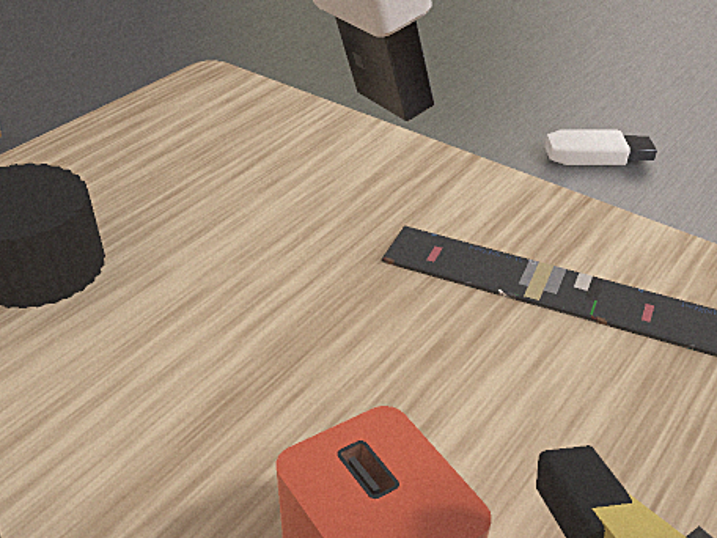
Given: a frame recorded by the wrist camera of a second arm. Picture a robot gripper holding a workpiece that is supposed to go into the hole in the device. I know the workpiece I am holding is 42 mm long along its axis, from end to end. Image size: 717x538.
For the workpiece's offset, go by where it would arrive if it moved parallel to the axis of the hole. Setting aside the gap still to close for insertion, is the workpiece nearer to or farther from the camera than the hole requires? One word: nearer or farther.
nearer
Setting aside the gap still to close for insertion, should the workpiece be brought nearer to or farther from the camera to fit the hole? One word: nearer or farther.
farther
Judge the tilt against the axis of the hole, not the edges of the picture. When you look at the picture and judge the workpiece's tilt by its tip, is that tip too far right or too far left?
The tip is too far right.
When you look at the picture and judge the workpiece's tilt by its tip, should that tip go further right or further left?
The tip should go further left.
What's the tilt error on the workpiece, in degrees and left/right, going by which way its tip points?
16° right
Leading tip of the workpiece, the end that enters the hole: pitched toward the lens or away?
Away
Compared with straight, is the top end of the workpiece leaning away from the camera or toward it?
Toward
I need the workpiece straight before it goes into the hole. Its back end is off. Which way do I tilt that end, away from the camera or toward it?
Away from the camera.
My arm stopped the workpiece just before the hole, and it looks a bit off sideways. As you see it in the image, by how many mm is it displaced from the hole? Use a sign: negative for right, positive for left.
-1.6 mm
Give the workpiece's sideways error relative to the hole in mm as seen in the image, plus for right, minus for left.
+1.6 mm
